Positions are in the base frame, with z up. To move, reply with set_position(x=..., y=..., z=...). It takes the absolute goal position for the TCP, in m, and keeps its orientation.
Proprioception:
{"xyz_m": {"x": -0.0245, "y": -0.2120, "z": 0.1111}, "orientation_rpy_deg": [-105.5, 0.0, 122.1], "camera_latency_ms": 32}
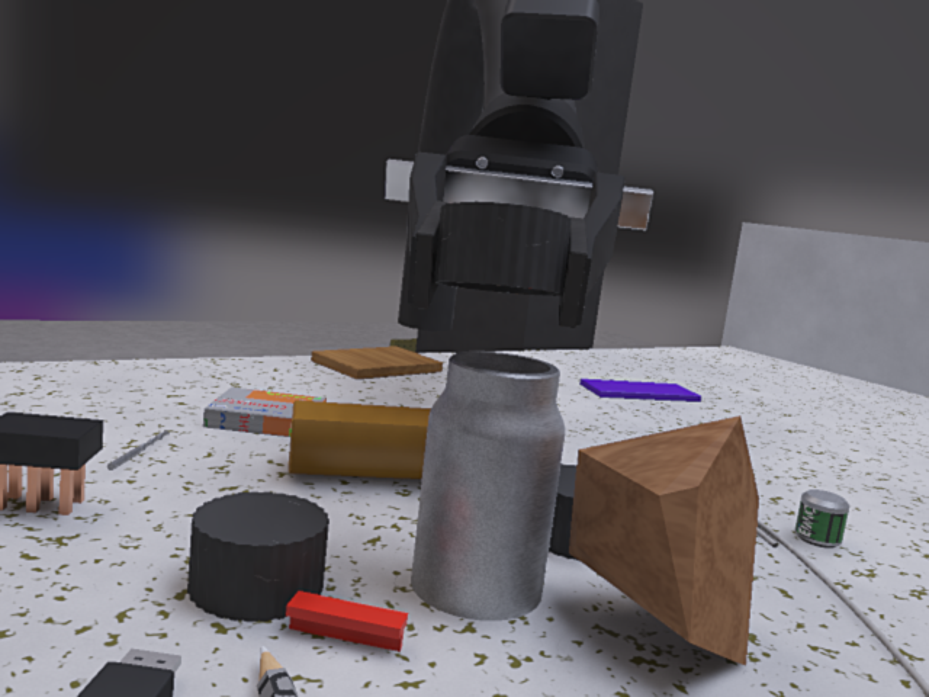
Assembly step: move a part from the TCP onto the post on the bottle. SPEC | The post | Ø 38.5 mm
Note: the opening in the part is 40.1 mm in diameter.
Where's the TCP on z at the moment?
0.1111
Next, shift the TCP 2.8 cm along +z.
set_position(x=-0.0245, y=-0.2120, z=0.1391)
